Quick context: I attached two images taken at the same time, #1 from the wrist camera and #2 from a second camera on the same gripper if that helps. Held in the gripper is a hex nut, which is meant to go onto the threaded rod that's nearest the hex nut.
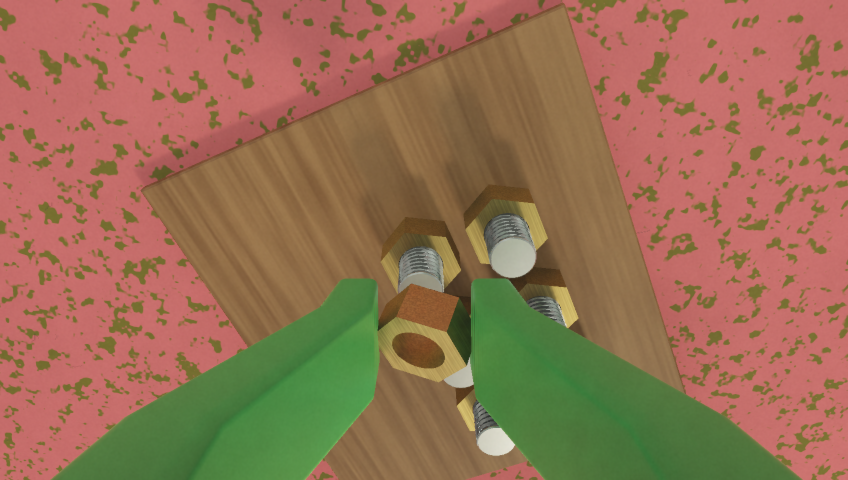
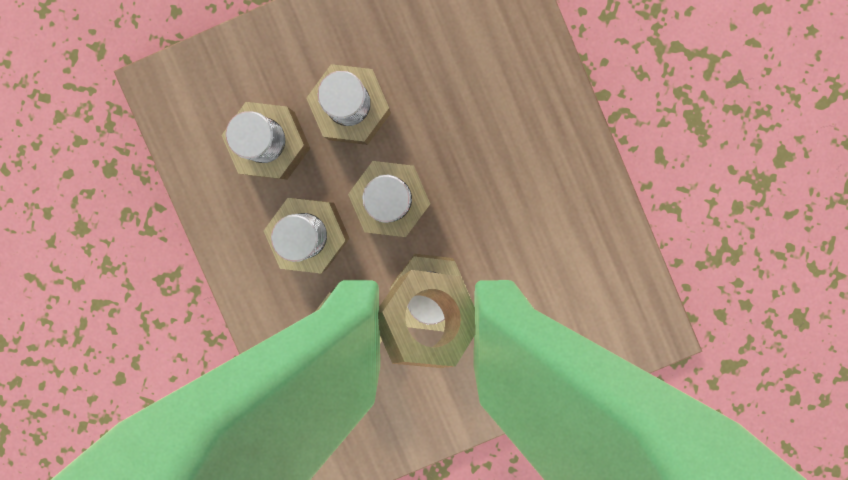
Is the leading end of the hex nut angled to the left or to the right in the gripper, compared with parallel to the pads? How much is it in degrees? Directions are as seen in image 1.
Right, 18°
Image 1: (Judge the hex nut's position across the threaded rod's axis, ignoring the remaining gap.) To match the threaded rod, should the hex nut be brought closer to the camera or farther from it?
Farther
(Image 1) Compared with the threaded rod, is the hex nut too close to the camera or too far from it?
Too close
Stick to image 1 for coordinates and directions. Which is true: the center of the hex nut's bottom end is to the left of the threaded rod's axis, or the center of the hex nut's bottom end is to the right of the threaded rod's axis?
Right
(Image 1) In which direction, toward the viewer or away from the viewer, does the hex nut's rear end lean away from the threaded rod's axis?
Away
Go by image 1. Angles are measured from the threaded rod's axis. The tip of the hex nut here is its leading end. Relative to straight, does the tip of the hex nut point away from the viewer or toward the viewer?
toward
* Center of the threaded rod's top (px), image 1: [420, 292]
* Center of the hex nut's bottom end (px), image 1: [431, 316]
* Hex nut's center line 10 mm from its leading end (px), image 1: [418, 350]
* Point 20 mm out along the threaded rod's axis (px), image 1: [420, 339]
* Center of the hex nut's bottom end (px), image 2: [419, 322]
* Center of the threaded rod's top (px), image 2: [430, 301]
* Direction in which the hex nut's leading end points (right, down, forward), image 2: [-0.29, 0.23, 0.93]
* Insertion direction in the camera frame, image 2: [0.01, -0.04, 1.00]
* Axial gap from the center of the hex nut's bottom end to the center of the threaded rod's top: 14.4 mm
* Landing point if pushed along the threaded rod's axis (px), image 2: [419, 311]
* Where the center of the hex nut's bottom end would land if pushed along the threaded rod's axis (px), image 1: [431, 283]
